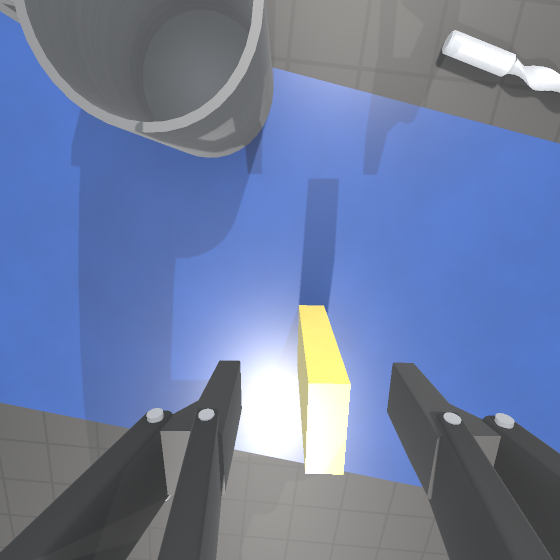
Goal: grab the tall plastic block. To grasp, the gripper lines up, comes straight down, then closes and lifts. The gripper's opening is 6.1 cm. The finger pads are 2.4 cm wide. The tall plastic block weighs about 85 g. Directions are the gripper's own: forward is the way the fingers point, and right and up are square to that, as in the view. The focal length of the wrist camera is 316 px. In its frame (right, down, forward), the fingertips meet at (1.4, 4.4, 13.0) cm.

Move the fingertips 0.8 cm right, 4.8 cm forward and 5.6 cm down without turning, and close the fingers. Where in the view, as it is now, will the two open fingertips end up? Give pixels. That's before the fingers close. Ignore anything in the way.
(266, 418) and (367, 420)

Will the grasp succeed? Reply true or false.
true

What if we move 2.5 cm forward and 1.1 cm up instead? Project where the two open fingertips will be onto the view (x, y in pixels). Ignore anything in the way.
(247, 335) and (374, 337)

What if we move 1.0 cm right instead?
(264, 386) and (413, 388)

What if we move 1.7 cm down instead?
(242, 420) and (385, 422)

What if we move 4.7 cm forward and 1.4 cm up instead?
(251, 311) and (364, 312)

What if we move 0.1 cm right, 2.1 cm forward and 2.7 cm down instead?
(251, 407) and (373, 409)

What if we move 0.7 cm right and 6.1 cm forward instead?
(265, 325) and (368, 326)

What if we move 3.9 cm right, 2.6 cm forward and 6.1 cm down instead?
(322, 456) and (436, 458)

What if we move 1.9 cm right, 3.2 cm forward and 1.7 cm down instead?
(285, 377) and (402, 379)
